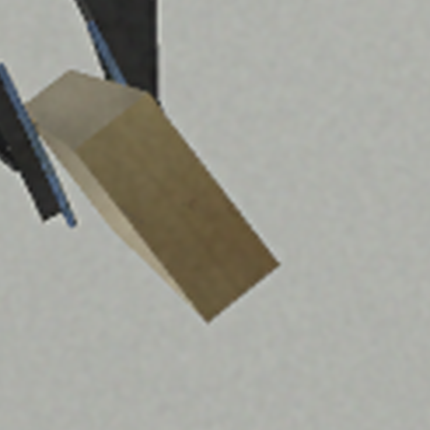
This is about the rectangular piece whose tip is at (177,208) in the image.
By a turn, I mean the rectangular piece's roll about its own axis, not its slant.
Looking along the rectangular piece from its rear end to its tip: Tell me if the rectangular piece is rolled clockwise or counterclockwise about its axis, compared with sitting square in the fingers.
clockwise
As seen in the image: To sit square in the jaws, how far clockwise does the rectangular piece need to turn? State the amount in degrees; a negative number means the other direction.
13
